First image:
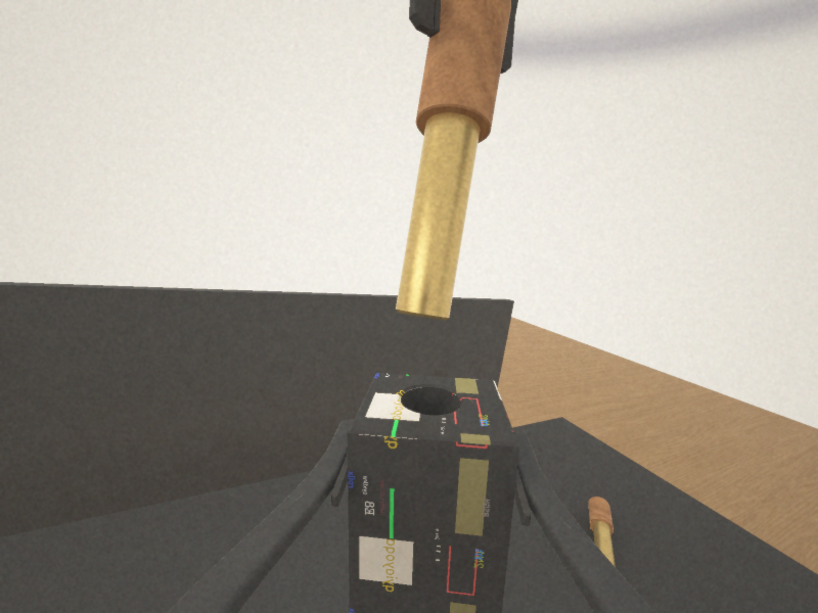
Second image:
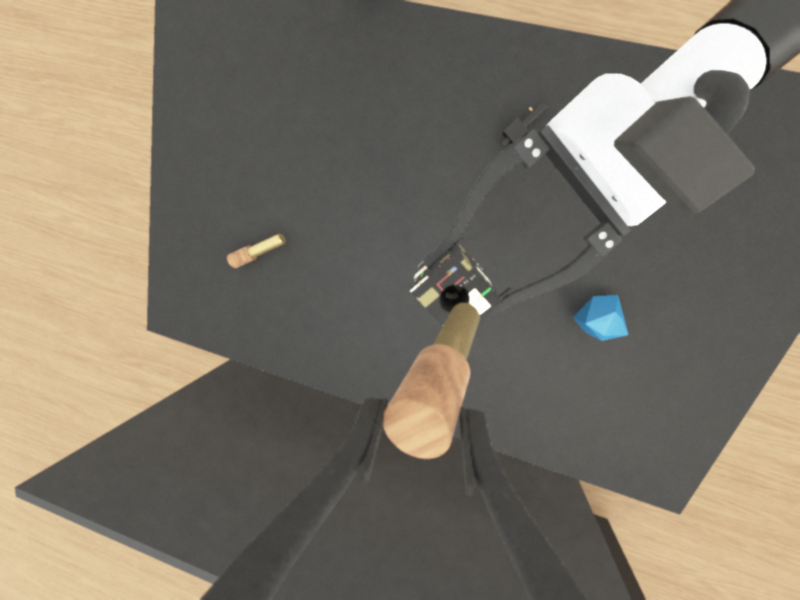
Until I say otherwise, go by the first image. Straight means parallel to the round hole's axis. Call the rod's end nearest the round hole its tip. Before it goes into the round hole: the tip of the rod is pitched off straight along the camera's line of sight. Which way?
Toward the lens
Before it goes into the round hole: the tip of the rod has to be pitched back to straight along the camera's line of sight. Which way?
Away from the lens
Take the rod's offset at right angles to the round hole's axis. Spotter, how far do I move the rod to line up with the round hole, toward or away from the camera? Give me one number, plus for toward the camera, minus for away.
-4 mm
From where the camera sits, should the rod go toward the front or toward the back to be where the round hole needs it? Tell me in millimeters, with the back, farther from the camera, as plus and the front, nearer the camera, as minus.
+4 mm
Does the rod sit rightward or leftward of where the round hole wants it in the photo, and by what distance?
Leftward, 4 mm
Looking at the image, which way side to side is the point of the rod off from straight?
Left
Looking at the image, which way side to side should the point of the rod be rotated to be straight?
Right
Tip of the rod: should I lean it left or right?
Right.
